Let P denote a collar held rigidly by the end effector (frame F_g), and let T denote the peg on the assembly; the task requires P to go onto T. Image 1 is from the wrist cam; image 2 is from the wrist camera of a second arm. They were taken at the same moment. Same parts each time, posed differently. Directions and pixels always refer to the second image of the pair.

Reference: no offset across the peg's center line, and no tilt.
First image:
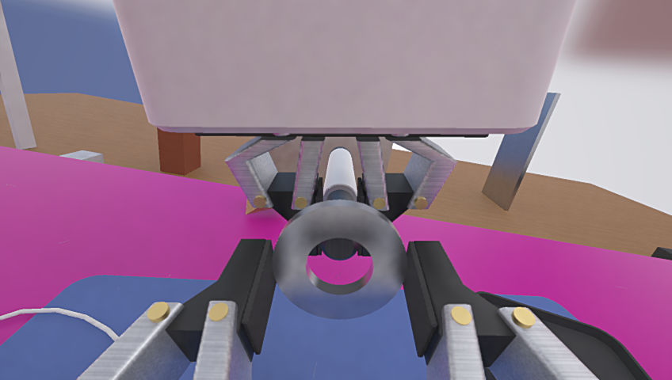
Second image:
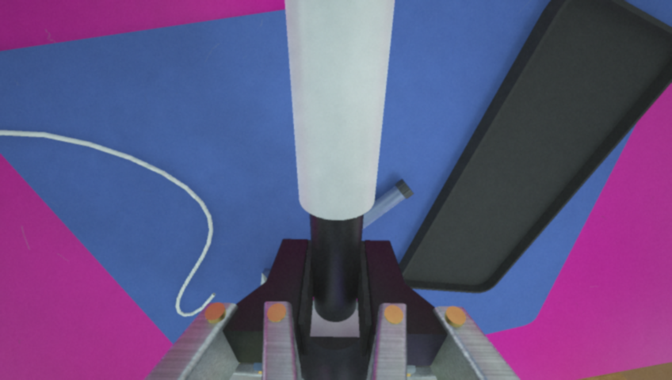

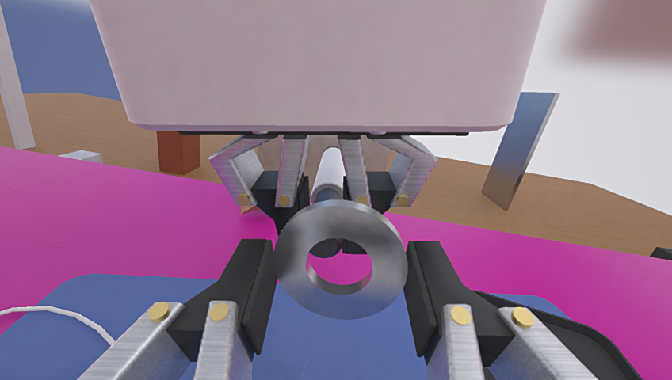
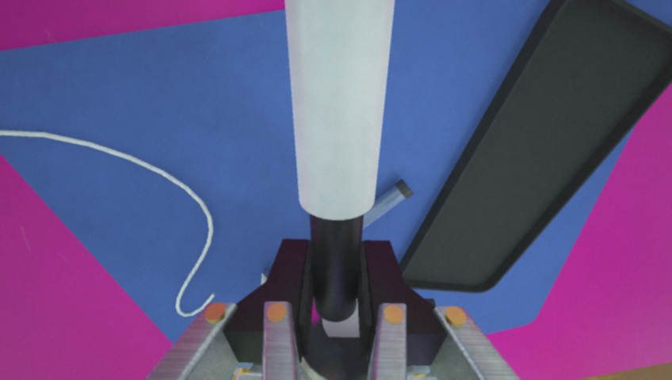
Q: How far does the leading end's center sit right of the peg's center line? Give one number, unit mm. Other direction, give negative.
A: 6.6
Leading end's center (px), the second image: (352, 319)
